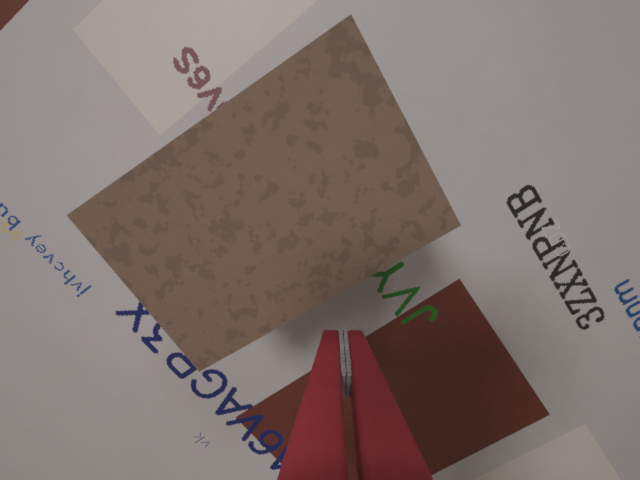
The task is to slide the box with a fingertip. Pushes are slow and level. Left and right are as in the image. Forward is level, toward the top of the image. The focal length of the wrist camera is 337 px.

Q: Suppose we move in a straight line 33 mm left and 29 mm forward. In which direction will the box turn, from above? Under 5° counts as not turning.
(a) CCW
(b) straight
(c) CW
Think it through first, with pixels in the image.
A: The push goes from (342, 339) to (240, 258).
In the image, it goes mostly left.
The center of mass is at (278, 199).
The push's line passes below the center of mass.
Pushing left, below the center of mass, turns it clockwise.
Answer: c
